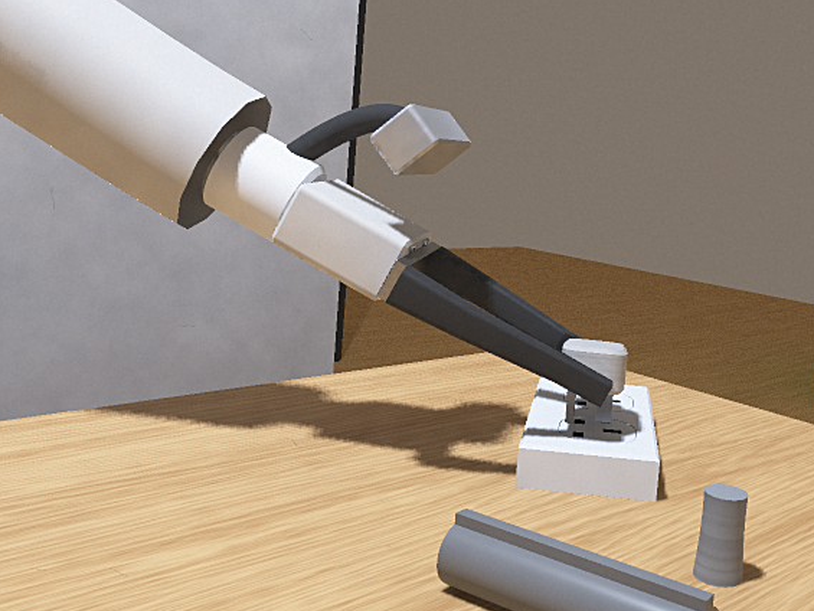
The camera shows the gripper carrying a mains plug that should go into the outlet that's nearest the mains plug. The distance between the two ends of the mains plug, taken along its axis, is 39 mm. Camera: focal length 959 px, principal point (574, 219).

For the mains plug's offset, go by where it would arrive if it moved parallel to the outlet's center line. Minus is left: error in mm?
-5.2 mm
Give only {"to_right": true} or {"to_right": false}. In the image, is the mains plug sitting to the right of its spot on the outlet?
{"to_right": false}
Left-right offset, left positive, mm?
5.2 mm
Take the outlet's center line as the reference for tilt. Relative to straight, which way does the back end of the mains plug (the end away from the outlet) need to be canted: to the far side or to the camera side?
Camera side
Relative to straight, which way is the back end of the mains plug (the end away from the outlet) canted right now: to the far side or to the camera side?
Far side
